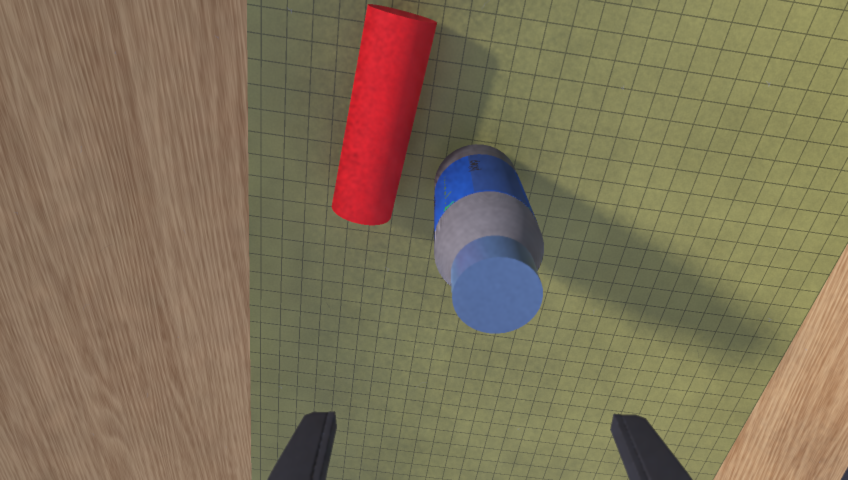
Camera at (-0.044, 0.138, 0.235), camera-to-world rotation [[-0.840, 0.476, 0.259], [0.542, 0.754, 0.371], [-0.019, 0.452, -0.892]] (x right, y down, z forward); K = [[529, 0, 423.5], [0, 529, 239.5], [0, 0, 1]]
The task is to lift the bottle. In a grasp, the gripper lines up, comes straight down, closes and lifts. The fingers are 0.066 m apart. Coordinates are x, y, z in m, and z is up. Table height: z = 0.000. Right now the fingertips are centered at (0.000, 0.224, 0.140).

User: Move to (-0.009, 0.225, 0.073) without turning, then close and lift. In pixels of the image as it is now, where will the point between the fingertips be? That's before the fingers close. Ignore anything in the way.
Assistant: (485, 264)

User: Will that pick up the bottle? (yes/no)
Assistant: yes
